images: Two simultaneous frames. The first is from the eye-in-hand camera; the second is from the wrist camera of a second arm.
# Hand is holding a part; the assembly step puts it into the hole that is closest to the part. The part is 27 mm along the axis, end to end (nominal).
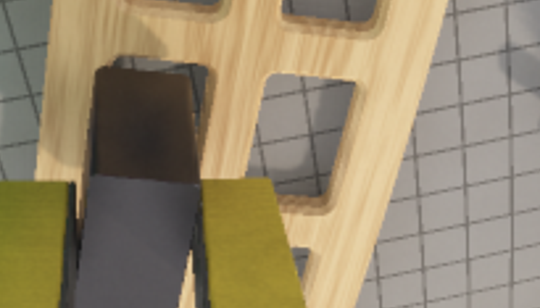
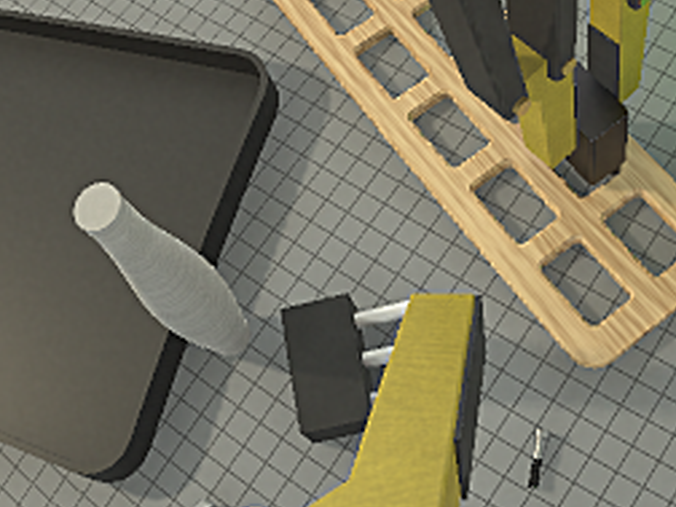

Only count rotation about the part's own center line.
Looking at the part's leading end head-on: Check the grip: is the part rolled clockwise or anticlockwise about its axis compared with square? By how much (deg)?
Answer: 8° anticlockwise

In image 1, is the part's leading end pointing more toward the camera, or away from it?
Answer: away

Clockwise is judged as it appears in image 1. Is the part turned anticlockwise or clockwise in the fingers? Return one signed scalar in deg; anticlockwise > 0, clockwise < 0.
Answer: -8

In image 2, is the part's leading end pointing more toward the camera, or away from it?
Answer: away

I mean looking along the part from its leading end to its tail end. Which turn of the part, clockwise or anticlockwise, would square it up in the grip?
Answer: clockwise
